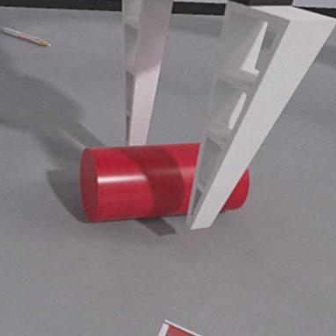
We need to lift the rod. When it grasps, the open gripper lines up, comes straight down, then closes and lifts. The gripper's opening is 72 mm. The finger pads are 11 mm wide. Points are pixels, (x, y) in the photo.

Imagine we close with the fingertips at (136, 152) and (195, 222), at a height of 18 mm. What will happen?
It's held firmly, and lifts cleanly.
